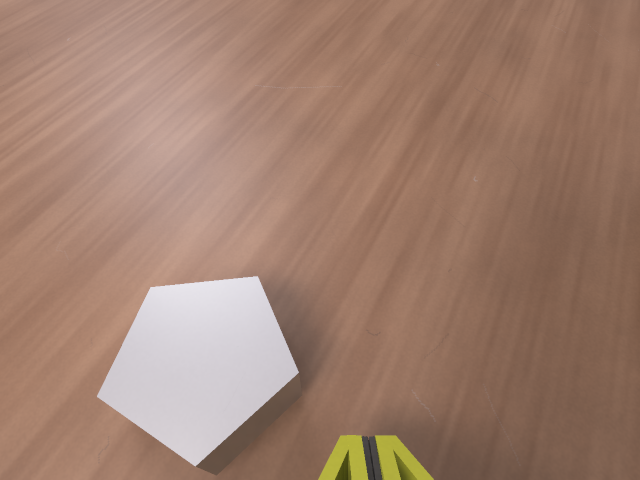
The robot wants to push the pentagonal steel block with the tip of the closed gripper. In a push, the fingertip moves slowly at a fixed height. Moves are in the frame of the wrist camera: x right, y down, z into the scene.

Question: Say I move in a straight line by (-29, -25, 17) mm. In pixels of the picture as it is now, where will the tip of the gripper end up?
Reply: (240, 332)

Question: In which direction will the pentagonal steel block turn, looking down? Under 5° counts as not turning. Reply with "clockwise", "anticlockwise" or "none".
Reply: anticlockwise
